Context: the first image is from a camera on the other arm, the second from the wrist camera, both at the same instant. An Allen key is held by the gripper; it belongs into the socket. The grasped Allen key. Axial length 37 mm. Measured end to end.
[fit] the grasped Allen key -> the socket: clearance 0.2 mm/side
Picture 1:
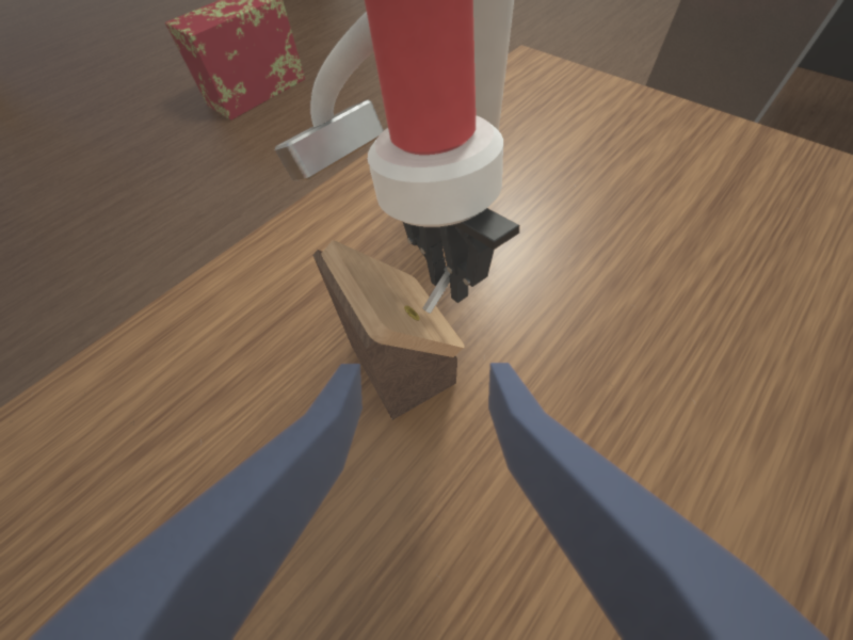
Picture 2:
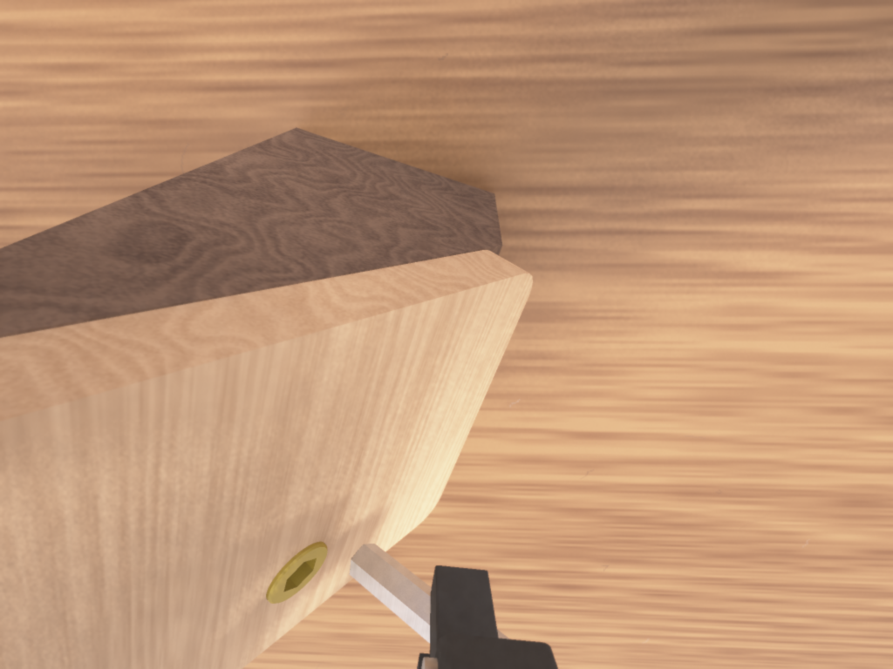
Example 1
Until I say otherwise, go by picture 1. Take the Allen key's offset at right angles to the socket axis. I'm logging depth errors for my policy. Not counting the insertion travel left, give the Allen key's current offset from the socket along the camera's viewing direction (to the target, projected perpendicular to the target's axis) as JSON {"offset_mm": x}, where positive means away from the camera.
{"offset_mm": 10.1}
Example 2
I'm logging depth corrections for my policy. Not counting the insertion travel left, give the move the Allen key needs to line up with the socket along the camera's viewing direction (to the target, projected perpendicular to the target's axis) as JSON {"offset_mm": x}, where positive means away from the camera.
{"offset_mm": -10.1}
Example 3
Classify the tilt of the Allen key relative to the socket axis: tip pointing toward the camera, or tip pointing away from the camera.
Toward
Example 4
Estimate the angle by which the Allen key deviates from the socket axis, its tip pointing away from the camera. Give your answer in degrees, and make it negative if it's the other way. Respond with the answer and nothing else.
-6
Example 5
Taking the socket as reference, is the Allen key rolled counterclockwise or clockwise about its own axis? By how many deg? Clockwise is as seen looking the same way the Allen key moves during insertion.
Clockwise, 2°
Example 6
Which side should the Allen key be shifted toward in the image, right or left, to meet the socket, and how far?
Left, 6.3 mm
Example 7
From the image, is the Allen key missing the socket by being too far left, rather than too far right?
No
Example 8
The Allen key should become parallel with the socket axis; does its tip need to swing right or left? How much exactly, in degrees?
Left, 12°
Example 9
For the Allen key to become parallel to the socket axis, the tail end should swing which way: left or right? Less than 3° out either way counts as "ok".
Right
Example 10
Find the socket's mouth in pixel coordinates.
[412, 312]
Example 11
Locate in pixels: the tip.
[426, 311]
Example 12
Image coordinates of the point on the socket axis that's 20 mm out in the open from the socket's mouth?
[432, 292]
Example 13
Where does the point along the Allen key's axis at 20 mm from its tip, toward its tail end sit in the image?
[441, 287]
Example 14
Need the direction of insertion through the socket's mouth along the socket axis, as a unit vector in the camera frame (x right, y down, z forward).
[-0.67, 0.67, 0.30]
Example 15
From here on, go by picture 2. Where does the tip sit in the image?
[360, 557]
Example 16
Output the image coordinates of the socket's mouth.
[300, 574]
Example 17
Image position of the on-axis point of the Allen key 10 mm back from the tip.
[394, 585]
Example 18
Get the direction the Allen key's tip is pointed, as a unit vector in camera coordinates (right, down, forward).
[-0.78, -0.32, 0.54]
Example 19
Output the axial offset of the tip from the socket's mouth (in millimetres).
4.7 mm
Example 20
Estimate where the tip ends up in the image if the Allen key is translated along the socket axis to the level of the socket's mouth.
[345, 541]
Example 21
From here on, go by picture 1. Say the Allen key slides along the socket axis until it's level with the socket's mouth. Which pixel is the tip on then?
[422, 315]
